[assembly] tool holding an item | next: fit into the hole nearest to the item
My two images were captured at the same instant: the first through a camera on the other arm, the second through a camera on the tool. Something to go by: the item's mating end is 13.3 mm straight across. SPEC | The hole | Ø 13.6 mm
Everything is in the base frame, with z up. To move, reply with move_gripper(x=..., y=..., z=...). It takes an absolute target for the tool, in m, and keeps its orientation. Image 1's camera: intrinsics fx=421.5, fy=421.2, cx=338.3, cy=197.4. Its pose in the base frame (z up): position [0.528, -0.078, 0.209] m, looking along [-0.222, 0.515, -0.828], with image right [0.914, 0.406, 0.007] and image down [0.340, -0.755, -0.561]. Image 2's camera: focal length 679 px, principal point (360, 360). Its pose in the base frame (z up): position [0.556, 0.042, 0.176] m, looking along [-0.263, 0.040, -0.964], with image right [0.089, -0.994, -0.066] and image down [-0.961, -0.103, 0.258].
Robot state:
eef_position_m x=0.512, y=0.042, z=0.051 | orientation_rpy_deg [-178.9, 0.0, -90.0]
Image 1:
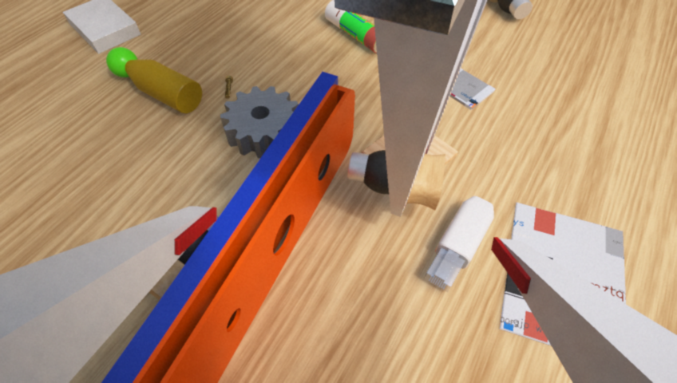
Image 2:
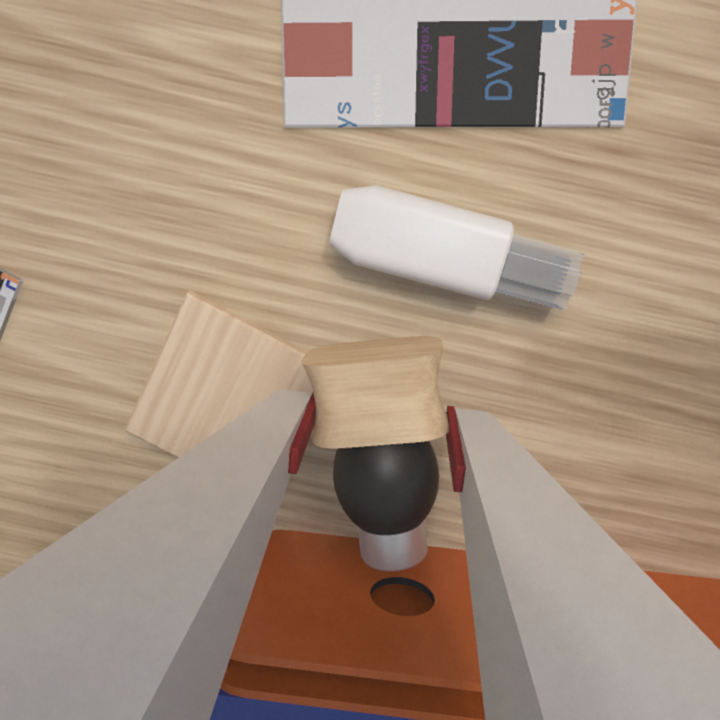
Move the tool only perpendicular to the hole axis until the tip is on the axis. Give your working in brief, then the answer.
Now at x=0.512, y=0.042, z=0.051
Move by x=0.000, y=-0.003, z=-0.004
x: 0.512 + 0.000 = 0.512
y: 0.042 - 0.003 = 0.039
z: 0.051 - 0.004 = 0.047
Answer: move_gripper(x=0.512, y=0.039, z=0.047)
